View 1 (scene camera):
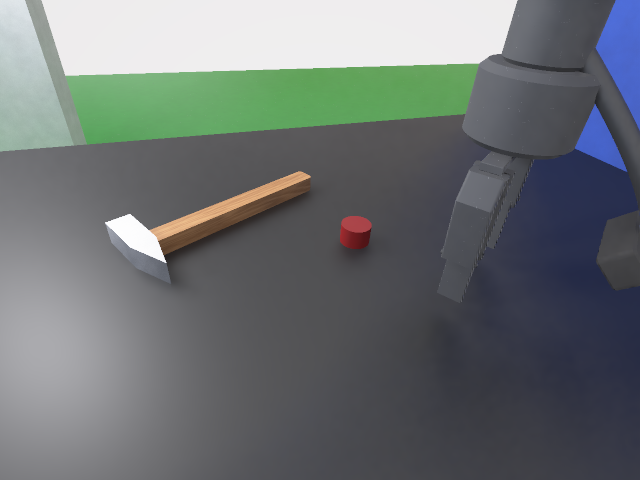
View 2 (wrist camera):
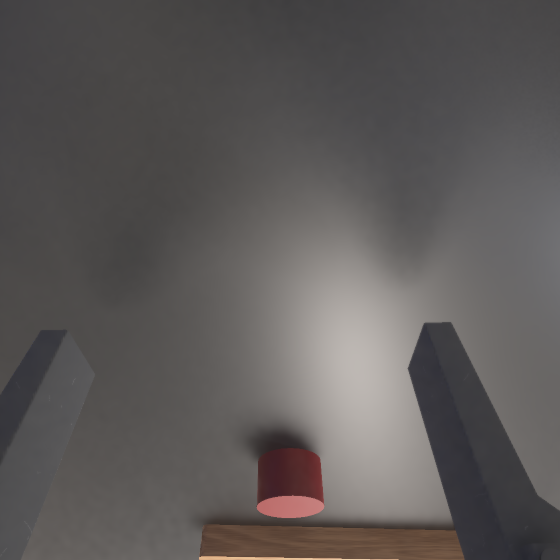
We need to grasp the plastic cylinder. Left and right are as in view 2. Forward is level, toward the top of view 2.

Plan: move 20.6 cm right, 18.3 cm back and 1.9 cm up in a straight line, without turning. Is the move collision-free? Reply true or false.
true
